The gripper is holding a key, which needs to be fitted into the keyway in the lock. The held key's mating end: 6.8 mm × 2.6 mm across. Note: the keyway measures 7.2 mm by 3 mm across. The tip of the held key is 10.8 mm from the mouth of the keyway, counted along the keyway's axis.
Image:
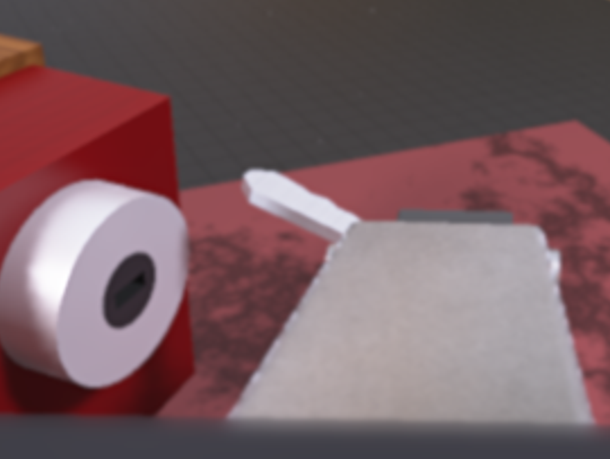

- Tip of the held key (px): (246, 179)
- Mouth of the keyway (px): (130, 290)
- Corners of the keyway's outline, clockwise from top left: (113, 294), (143, 270), (145, 285), (116, 310)
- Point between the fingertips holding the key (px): (455, 268)
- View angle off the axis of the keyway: 57°
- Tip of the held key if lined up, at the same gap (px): (189, 307)
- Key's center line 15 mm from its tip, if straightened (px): (327, 199)
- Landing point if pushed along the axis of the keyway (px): (189, 164)
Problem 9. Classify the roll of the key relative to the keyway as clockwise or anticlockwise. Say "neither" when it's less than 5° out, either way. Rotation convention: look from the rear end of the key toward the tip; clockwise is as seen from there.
neither
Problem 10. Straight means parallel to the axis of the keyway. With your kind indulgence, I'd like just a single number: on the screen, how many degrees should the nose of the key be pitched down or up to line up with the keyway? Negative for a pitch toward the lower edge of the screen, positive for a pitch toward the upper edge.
-11°
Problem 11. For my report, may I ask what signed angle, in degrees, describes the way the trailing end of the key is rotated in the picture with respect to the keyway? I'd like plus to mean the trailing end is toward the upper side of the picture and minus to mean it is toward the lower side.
-11°
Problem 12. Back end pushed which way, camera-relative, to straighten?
Toward the camera.
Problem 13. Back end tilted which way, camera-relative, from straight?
Away from the camera.
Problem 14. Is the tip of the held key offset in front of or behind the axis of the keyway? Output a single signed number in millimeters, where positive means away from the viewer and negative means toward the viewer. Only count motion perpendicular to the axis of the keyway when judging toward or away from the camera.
+5
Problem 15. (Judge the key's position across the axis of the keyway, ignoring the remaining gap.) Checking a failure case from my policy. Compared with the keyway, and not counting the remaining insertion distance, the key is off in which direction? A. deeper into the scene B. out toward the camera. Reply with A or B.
A
